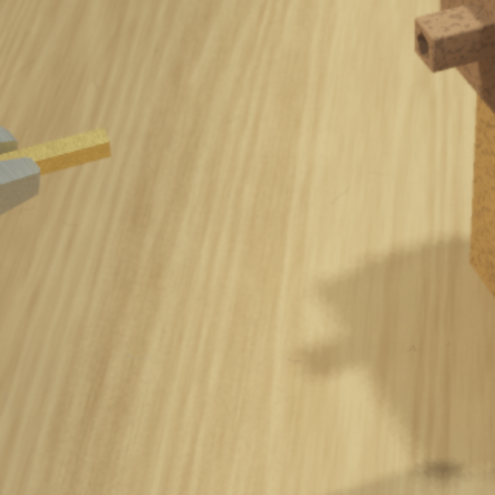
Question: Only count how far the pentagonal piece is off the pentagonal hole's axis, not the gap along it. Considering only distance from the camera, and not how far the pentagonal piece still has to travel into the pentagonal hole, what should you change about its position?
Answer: Move it farther from the camera
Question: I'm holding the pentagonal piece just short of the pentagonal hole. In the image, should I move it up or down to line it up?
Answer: up
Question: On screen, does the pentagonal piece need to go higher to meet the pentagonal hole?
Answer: Yes
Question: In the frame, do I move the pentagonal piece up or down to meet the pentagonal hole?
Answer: up
